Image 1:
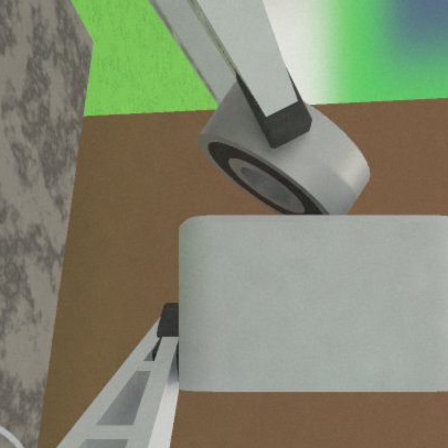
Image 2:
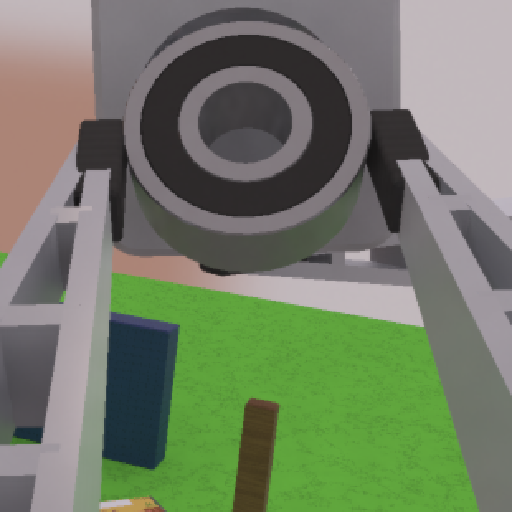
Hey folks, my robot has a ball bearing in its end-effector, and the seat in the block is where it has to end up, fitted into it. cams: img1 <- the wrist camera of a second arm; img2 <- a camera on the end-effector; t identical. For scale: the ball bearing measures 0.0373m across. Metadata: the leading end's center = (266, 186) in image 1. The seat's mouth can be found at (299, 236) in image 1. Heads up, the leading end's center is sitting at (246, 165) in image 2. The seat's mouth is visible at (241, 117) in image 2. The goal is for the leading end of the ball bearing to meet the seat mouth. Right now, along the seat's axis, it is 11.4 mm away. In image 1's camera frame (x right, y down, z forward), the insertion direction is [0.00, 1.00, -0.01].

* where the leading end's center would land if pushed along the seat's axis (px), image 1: (266, 236)
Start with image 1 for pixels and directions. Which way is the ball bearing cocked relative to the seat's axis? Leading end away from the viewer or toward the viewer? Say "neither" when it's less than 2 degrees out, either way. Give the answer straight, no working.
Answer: toward
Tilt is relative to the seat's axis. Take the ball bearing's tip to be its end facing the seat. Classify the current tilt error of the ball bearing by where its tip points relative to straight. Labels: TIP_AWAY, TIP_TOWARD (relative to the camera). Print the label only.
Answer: TIP_TOWARD
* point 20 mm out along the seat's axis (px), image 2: (247, 123)
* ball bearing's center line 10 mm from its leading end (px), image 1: (290, 150)
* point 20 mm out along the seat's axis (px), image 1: (299, 148)
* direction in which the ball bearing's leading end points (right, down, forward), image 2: [0.09, 0.45, 0.89]
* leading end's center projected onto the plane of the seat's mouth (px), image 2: (243, 159)
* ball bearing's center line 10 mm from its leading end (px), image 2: (245, 135)
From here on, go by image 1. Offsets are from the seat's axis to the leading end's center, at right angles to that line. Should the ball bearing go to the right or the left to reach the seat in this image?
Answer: The right
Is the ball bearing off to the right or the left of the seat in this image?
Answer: The left
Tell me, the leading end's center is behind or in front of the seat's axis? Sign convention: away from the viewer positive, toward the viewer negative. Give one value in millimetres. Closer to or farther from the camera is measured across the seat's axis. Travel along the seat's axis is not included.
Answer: 0
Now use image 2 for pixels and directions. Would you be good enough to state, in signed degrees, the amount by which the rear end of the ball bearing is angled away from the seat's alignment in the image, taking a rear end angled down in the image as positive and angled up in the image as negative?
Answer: -33°
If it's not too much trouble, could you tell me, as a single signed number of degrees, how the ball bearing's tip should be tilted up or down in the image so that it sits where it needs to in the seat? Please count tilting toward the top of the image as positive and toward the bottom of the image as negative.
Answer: +33°
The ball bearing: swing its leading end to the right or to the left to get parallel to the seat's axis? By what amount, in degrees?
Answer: 3 degrees left
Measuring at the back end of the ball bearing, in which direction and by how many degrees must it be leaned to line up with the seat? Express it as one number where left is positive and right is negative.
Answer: -3°
